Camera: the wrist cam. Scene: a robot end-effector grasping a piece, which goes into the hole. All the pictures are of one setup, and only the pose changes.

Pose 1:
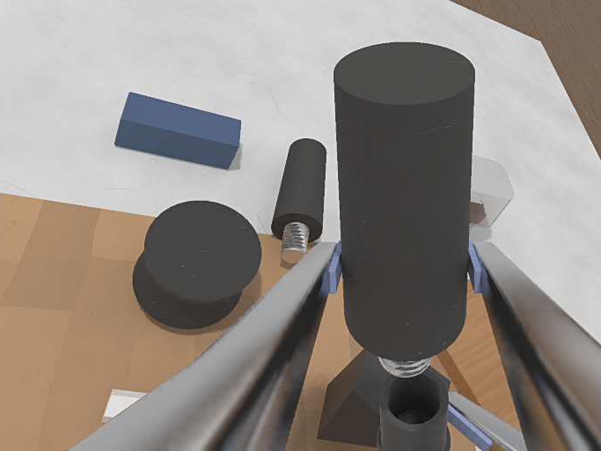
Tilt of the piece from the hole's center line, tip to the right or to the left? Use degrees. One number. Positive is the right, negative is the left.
0
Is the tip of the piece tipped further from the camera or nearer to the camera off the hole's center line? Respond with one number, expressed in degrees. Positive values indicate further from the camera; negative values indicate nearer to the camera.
3
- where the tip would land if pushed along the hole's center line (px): (405, 395)

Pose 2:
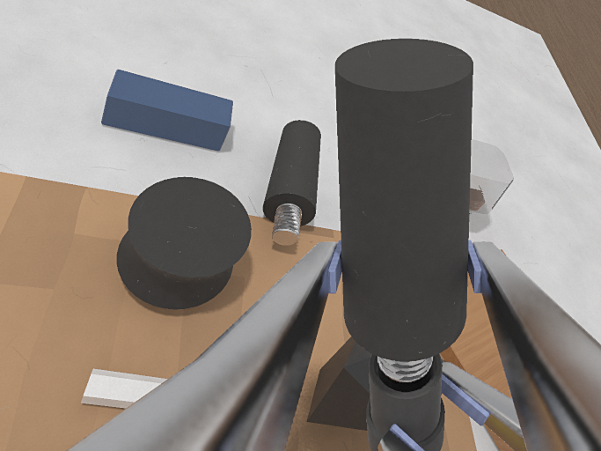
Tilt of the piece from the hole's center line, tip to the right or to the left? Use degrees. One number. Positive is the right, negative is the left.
0
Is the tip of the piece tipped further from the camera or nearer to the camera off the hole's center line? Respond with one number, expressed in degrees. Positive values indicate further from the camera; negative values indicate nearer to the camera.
0
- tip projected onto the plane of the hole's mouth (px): (405, 363)

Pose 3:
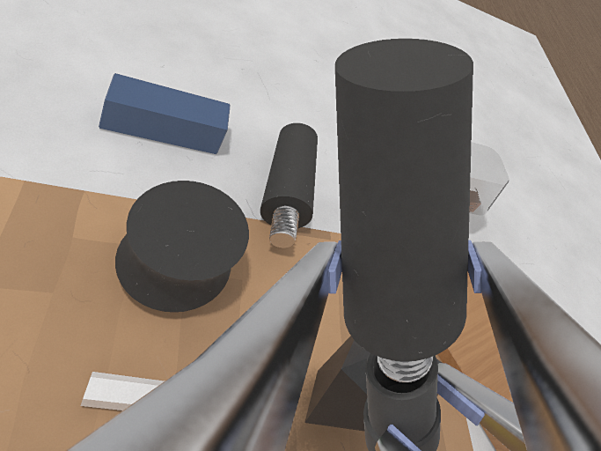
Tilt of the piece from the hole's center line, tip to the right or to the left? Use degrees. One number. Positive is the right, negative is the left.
0
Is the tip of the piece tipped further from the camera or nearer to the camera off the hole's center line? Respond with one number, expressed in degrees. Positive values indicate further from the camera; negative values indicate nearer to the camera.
0
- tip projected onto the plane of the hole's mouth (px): (405, 370)

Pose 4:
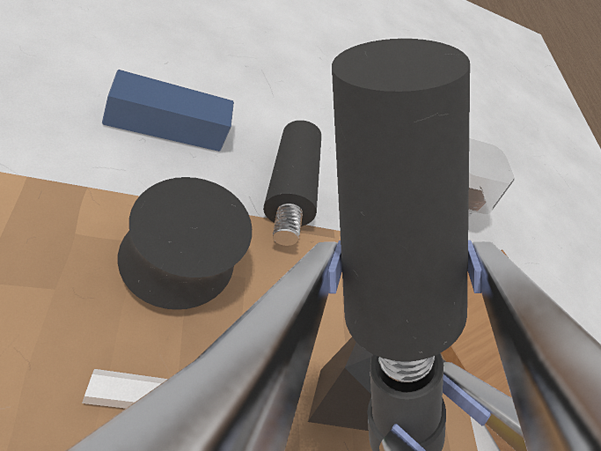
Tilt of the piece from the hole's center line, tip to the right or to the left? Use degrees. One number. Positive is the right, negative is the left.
1
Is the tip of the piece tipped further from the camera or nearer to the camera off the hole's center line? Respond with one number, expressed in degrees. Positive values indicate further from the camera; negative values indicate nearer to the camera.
0
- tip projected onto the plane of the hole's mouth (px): (406, 363)

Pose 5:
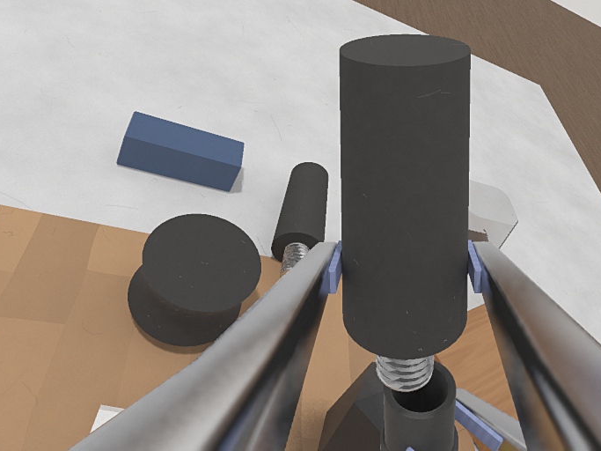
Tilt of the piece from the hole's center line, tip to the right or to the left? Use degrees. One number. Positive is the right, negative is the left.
0
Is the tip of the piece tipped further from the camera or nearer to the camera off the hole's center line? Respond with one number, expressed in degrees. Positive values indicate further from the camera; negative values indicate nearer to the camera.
-1
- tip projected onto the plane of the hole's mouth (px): (405, 396)

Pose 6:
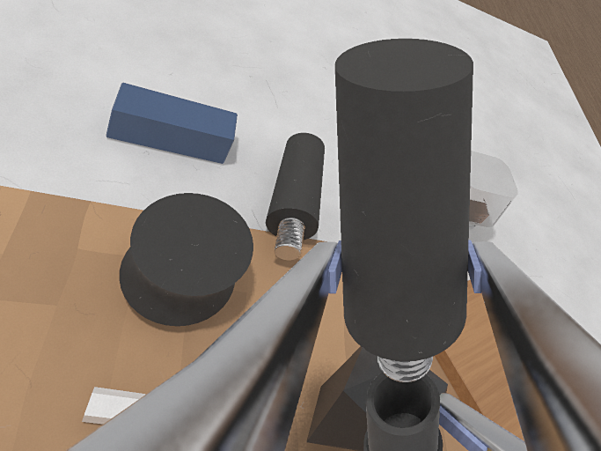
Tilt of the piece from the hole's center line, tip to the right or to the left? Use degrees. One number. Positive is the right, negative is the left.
0
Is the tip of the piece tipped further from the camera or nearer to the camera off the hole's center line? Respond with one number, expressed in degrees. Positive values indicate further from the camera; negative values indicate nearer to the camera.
0
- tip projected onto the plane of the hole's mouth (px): (405, 380)

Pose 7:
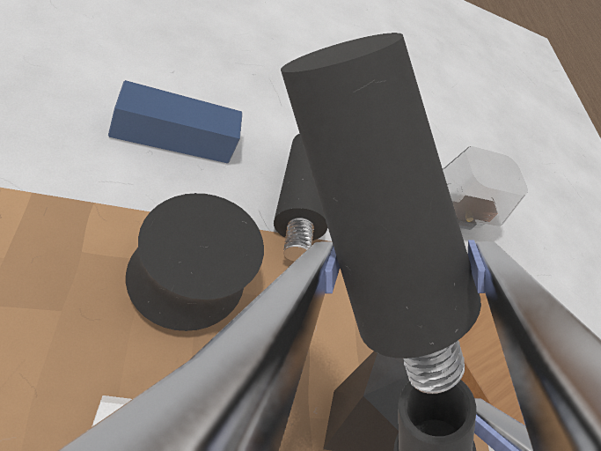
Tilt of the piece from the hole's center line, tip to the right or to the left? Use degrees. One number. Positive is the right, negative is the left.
15
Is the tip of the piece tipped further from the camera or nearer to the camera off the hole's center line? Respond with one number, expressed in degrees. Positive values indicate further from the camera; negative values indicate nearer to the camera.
-9
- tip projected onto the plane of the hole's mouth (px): (436, 389)

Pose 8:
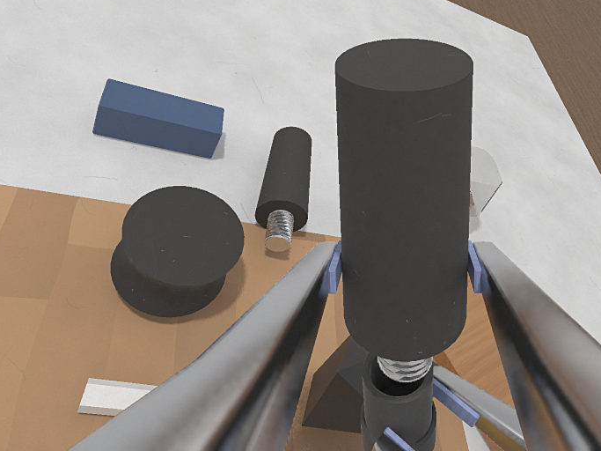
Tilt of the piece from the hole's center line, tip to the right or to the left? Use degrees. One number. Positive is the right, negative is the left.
0
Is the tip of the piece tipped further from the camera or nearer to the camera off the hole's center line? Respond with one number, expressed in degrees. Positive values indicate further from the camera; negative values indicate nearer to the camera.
0
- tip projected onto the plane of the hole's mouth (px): (405, 376)
